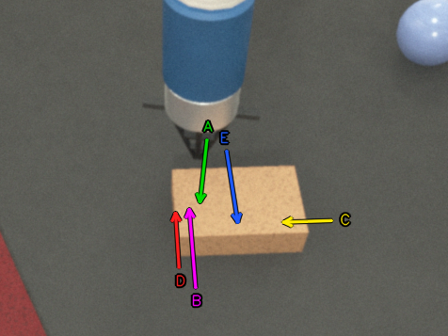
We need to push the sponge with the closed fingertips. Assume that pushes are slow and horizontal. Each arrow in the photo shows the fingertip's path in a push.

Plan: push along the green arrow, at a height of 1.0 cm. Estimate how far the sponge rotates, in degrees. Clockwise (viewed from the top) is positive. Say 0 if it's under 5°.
-18
